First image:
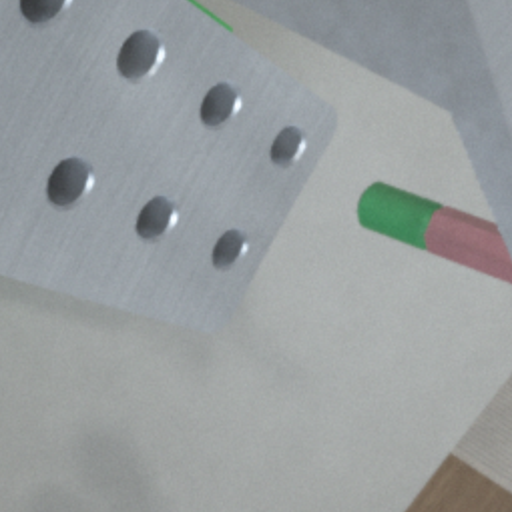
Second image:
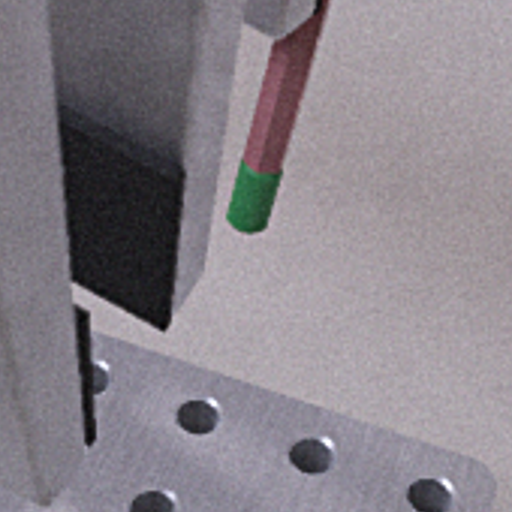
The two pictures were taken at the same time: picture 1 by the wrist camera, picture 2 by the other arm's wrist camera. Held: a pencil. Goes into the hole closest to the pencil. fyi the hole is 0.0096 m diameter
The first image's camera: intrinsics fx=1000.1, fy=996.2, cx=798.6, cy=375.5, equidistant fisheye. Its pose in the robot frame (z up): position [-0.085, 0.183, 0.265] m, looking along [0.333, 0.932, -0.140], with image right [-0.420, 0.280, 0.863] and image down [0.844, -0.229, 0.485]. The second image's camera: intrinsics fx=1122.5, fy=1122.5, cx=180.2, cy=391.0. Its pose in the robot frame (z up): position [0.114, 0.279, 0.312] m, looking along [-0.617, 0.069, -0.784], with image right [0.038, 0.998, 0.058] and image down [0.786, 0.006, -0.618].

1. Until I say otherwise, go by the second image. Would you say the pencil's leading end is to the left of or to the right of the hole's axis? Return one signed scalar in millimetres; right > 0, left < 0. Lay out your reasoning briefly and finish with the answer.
Leading end at (245, 224), hole at (198, 414)
Gap along the axis ≈ 60.5 mm
Pushed straight in, it lands at (217, 426)
Its miss has a component of 20.3 px right
Scale that way ≈ 4.53 px/mm
Offset = 20.3 / 4.53 = 4.5 mm
Answer: 4.5
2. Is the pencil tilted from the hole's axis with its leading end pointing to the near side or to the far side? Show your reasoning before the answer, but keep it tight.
If it were straight, the pencil would be seen about 47° from end-on
It's seen about 55° from end-on
Its back end leans 55 - 47 = 8° to the far side, so its leading end points to the near side
Answer: Near side
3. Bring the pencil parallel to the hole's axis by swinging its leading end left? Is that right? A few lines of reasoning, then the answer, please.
Leading end at (245, 224)
30 mm back along its center line: (287, 73)
If it were straight, that would be at (265, 83)
The difference has a component of 21.1 px right
At about 6.33 px/mm, that's 21.1 / 6.33 = 3.3 mm
Its back end leans asin(3.3 / 30) = 6° that way, so its leading end points left
Answer: No
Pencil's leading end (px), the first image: (367, 202)
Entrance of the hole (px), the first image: (140, 56)
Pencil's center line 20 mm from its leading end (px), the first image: (474, 242)
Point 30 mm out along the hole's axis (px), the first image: (234, 113)
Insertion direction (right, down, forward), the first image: [-0.86, -0.48, 0.14]
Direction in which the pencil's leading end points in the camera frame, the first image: [-0.93, -0.35, 0.05]
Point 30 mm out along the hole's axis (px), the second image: (208, 324)
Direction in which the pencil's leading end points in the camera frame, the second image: [-0.18, 0.70, 0.69]
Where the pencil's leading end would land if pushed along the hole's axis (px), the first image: (153, 72)
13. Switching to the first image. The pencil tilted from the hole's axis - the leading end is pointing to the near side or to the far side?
Near side
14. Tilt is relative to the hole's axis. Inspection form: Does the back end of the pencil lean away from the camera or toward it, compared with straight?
The back end leans 4° away from the camera.
